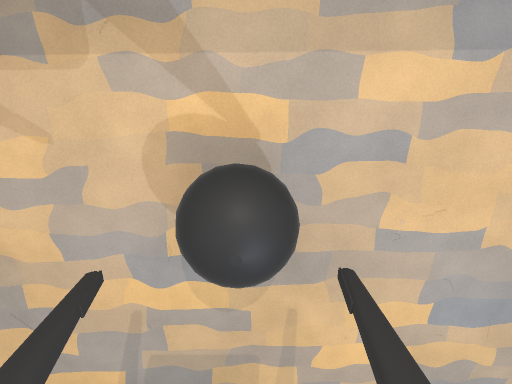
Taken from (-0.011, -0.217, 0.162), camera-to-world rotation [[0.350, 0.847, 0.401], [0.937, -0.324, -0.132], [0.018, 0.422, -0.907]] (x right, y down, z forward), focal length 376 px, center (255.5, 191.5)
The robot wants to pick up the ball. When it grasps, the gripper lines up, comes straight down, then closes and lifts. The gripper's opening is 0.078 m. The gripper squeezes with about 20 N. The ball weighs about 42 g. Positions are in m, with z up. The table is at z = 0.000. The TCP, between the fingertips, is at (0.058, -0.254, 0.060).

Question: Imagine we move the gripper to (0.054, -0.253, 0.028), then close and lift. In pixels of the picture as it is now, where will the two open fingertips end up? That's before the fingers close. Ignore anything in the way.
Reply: (126, 216) and (318, 214)

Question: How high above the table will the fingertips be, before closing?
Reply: 0.028 m

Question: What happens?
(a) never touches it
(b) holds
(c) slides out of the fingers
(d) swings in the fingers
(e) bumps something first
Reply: b

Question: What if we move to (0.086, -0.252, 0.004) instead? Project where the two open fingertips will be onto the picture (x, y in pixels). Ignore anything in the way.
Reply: (174, 247) and (331, 245)

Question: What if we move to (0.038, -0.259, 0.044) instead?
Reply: (76, 206) and (298, 204)

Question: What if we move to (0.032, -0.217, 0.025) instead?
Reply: (187, 135) and (393, 133)

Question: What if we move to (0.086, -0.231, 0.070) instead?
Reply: (196, 337) and (431, 333)
